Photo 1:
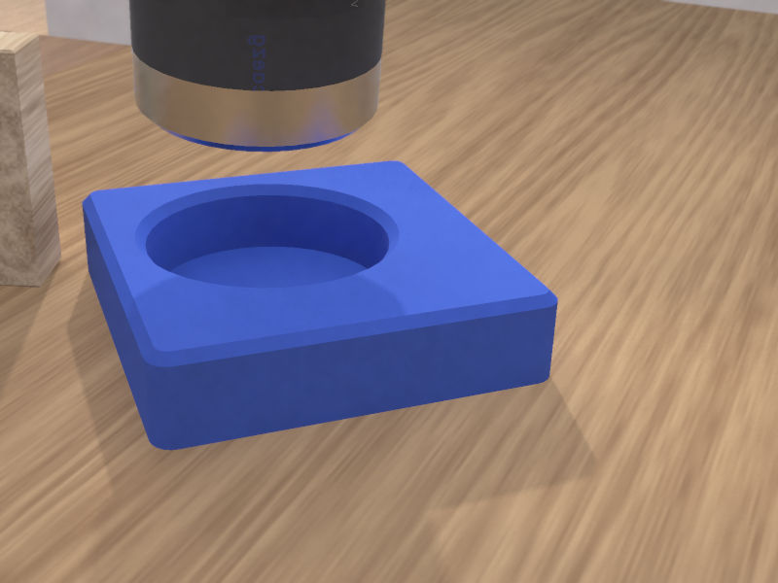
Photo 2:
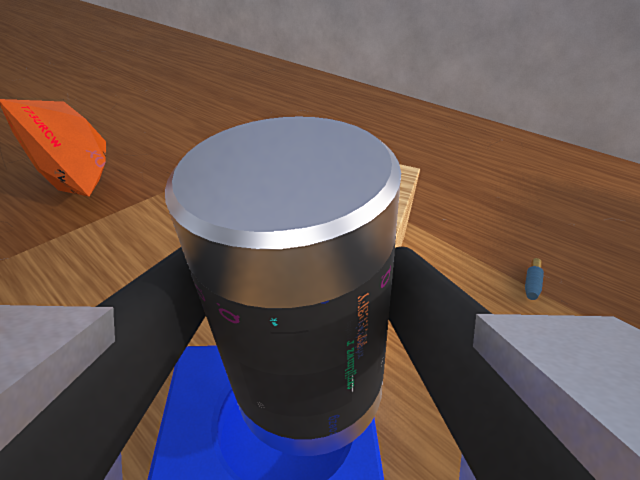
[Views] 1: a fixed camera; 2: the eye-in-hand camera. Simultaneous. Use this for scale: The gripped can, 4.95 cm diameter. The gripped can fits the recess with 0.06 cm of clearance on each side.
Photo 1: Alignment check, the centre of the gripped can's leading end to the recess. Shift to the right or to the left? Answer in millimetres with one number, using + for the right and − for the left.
2
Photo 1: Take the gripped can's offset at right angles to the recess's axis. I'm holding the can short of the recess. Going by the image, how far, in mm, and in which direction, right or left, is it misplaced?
2 mm, left
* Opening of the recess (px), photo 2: (284, 416)
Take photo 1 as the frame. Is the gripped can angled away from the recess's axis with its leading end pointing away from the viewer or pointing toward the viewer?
Away
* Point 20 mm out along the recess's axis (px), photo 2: (284, 388)
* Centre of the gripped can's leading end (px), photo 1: (257, 105)
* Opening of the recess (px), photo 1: (268, 230)
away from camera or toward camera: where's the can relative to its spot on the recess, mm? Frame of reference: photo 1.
away from camera, 9 mm
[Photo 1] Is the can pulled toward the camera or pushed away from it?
pushed
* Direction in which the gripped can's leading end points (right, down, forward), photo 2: [0.05, 0.76, 0.64]
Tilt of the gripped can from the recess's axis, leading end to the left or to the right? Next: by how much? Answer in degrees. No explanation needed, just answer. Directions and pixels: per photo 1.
2° left
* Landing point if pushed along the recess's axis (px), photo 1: (259, 214)
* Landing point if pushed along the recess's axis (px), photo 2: (307, 417)
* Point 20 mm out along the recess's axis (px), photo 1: (267, 138)
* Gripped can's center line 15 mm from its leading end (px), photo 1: (258, 34)
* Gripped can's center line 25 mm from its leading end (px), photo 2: (304, 339)
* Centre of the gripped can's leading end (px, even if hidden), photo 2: (309, 383)
